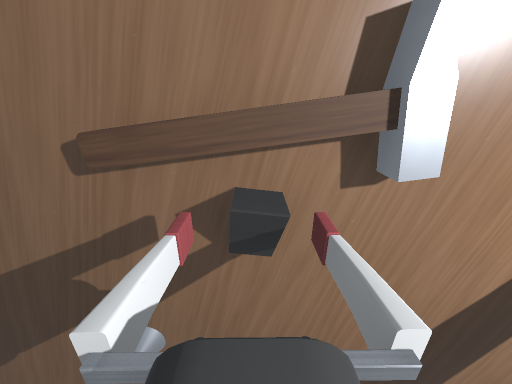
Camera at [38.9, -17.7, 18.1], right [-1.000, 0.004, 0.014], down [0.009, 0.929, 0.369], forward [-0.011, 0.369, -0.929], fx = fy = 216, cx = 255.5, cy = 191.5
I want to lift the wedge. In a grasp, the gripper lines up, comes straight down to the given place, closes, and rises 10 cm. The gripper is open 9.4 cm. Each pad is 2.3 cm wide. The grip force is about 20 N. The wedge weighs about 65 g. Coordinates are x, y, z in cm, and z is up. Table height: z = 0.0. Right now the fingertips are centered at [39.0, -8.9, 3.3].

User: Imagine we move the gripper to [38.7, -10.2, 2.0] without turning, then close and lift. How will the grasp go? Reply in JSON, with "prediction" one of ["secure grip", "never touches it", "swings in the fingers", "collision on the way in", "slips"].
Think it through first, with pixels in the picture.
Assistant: Open fingertips: [198, 204] and [312, 203]
Their height above the table: 2.0 cm
Way in: clear.
The fingers overlap it by 2.5 cm from their tips.
Width at the pads: 4.3 cm
Once gripped, the pads press on it head-on.
Weight: about 65 g
Center of mass: [255, 221], 2.0 cm horizontally from the middle of where it's gripped
The pads can hold that.
Answer: {"prediction": "secure grip"}

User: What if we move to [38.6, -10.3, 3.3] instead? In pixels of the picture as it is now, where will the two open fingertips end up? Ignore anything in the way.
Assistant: [195, 210] and [319, 210]

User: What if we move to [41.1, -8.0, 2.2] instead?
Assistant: [171, 229] and [282, 229]

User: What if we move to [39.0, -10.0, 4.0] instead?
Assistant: [188, 218] and [316, 218]

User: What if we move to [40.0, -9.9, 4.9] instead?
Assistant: [169, 226] and [304, 226]
